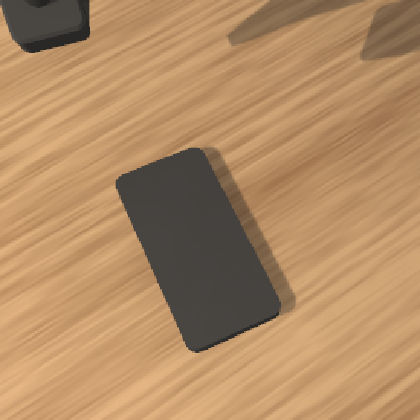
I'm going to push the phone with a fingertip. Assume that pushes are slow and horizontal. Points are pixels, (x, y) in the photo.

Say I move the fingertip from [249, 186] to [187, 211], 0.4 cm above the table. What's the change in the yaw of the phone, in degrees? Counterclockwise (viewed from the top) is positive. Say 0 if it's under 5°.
21
